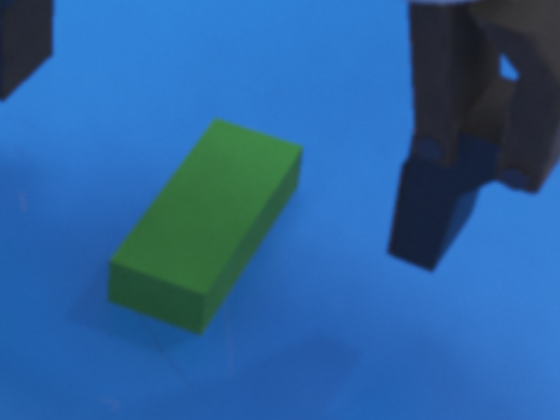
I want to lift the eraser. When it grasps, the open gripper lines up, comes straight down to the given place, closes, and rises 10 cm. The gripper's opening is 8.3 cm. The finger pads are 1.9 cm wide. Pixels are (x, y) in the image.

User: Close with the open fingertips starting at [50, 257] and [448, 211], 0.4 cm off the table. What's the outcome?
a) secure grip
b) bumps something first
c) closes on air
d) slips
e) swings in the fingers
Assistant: a
